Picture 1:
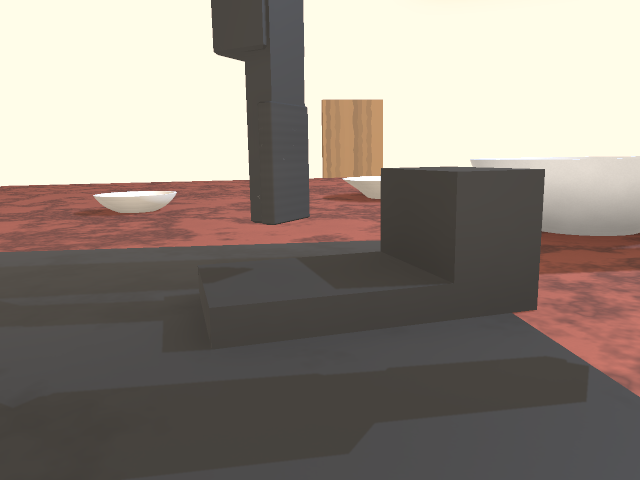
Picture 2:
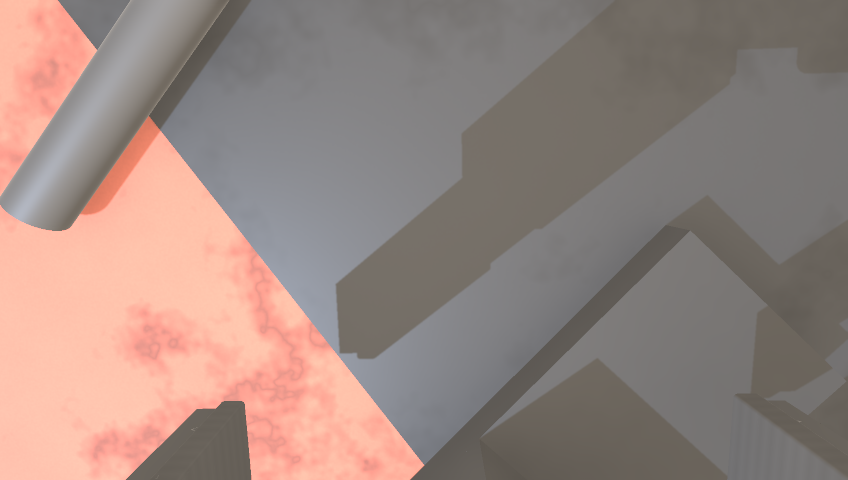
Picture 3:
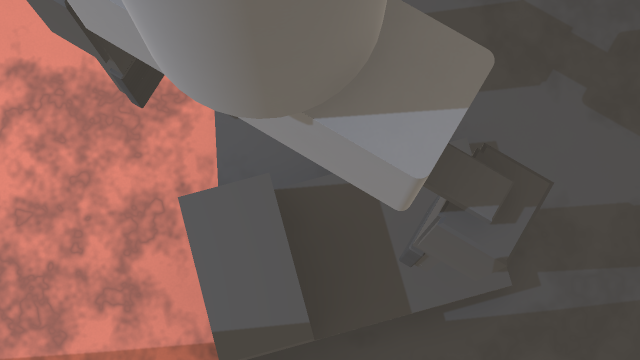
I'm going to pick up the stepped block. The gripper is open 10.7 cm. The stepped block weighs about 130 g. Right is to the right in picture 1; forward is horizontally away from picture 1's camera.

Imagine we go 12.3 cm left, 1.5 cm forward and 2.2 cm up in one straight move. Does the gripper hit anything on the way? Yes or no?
No
